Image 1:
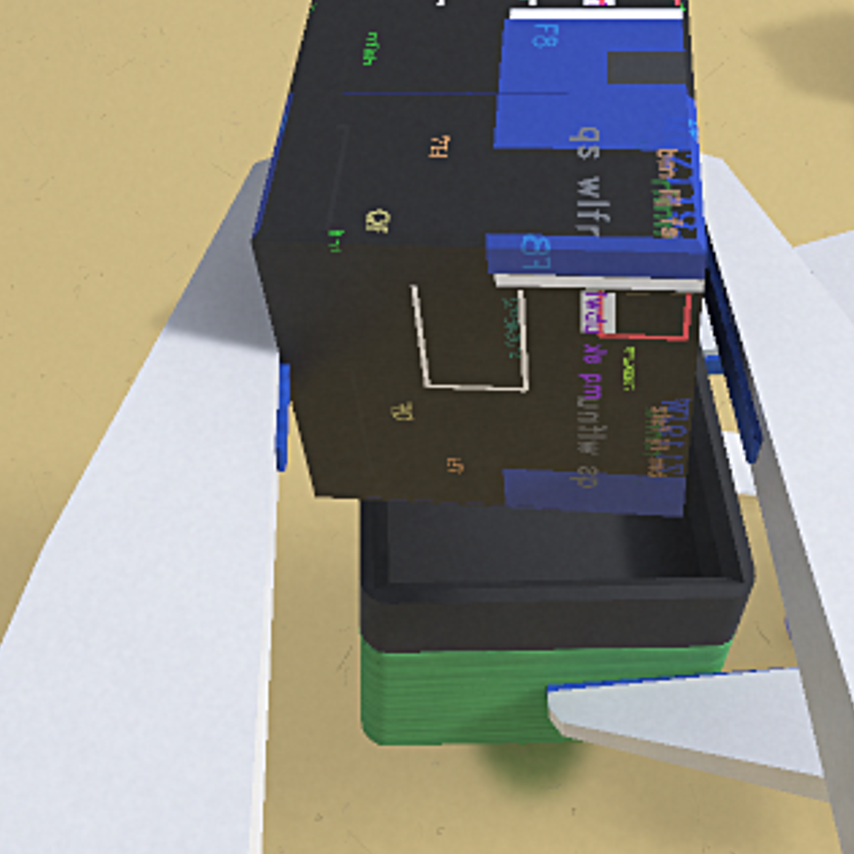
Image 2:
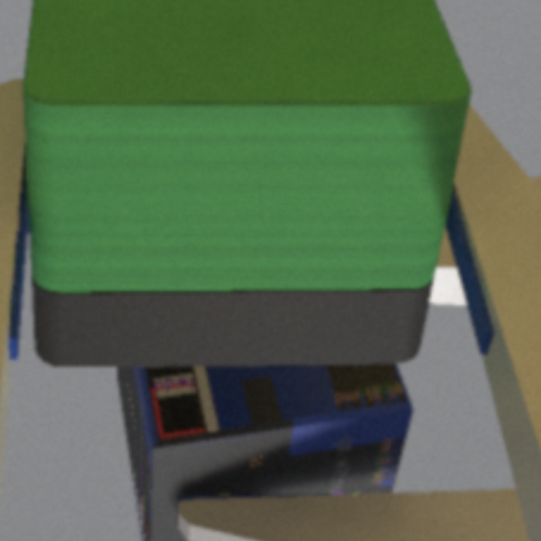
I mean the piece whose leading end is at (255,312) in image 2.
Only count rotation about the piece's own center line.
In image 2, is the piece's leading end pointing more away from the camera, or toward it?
toward
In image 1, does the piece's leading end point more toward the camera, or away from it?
away
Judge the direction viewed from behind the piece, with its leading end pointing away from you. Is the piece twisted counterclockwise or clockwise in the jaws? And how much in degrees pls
8° clockwise
